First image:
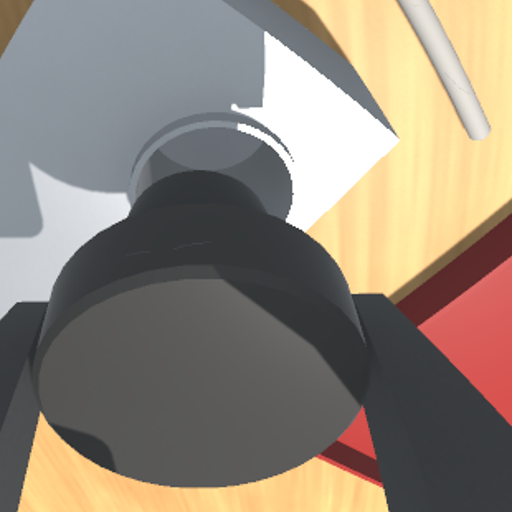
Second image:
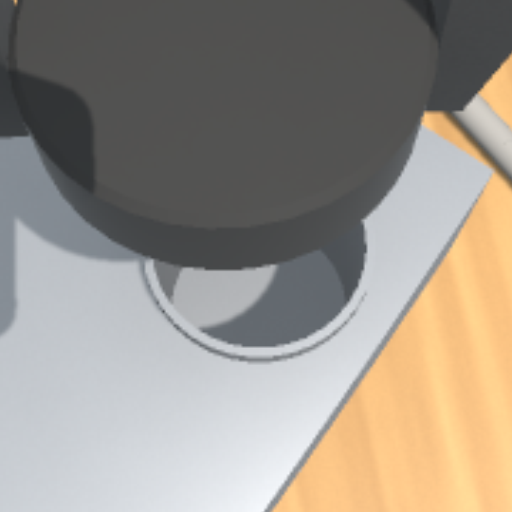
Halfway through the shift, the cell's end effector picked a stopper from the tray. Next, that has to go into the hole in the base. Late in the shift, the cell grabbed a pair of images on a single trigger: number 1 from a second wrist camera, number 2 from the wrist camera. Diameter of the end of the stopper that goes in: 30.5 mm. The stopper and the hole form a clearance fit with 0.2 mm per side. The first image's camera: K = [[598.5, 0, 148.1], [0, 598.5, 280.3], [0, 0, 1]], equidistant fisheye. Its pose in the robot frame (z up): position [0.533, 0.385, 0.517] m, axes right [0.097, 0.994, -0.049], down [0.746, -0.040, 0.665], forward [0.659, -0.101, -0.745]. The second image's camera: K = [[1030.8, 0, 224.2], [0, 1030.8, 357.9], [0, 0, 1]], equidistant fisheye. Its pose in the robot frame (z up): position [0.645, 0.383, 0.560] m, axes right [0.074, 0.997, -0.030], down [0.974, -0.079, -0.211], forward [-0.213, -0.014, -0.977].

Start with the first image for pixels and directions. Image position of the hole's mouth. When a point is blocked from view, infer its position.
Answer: (215, 197)
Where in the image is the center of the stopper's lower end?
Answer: (198, 233)
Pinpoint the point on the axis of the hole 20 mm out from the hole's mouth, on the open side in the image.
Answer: (219, 263)
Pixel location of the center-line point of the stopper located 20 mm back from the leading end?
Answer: (200, 312)
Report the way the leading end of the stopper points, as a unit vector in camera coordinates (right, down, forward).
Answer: [0.05, -0.64, 0.77]
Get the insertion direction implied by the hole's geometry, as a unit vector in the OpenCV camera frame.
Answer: [0.05, -0.67, 0.74]
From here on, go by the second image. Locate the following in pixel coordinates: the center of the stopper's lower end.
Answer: (230, 177)
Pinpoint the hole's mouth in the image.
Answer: (259, 242)
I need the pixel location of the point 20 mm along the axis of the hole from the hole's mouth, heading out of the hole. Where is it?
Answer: (259, 192)
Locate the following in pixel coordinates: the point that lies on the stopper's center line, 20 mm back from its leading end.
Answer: (226, 104)
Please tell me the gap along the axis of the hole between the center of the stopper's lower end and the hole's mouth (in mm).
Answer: 16.3 mm
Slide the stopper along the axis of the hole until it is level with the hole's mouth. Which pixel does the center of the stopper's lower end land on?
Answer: (233, 219)
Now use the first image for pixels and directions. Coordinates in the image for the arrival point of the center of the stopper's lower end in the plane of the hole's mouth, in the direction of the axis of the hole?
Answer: (196, 181)
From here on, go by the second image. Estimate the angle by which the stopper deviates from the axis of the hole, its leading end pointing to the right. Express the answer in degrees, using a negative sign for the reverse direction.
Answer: 0
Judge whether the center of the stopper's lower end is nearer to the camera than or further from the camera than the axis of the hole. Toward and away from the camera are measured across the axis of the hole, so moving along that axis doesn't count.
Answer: Further
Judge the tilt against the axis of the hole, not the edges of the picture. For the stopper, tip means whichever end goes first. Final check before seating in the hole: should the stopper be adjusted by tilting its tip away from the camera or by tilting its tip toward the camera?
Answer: It should be adjusted by tilting its tip 2° away from the camera.
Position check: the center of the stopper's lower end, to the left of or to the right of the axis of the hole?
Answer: Left
